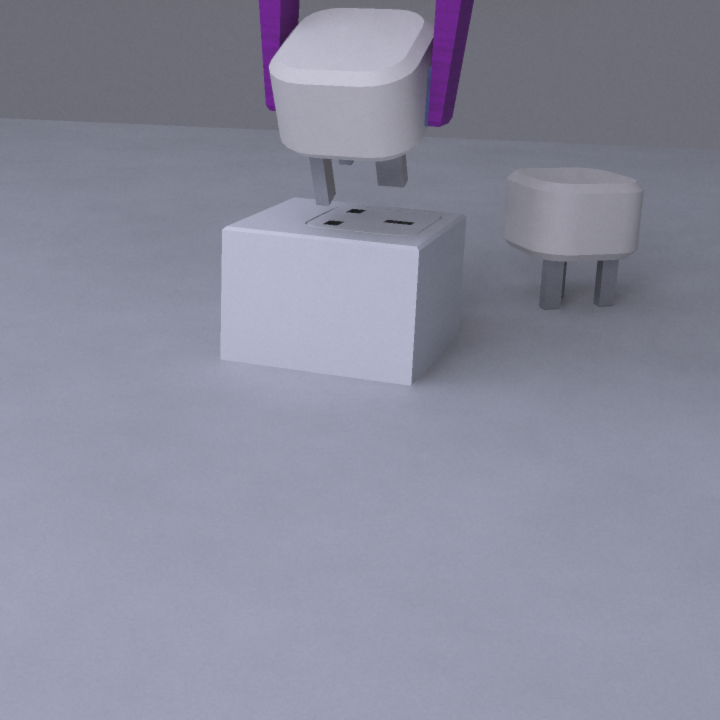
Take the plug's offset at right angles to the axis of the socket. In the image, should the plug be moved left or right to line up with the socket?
Right
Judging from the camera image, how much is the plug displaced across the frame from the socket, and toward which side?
2 mm toward the left
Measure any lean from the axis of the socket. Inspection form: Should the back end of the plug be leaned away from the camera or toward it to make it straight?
The back end should be leaned 23.0° away from the camera.
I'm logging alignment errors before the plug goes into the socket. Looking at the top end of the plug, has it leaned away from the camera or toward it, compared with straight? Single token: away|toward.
toward
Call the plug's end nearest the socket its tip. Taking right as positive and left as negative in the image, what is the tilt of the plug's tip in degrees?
8.0°
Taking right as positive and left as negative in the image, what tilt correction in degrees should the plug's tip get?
-8.0°
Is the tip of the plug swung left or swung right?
It's swung right.
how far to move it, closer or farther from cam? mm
farther, 7 mm
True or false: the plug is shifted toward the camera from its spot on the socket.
True
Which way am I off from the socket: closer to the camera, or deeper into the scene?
Closer to the camera.
